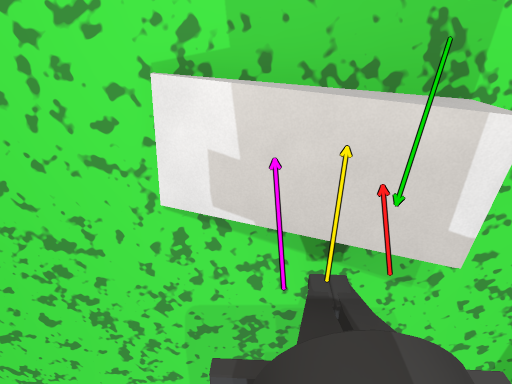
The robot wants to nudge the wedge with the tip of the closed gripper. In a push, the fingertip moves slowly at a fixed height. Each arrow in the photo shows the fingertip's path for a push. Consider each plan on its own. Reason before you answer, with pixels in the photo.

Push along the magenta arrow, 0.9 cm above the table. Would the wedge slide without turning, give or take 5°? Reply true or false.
Center of mass: (346, 168)
Path: (283, 288) to (274, 159)
Looking along the push, its line passes 2.6 cm left of the center of mass.
Pushing on the left turns it clockwise.
Answer: false

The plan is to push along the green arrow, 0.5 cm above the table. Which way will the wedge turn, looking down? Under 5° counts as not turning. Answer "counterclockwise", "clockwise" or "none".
Center of mass: (346, 168)
Path: (450, 38) to (396, 204)
Looking along the push, its line passes 2.5 cm left of the center of mass.
Pushing on the left turns it clockwise.
Answer: clockwise
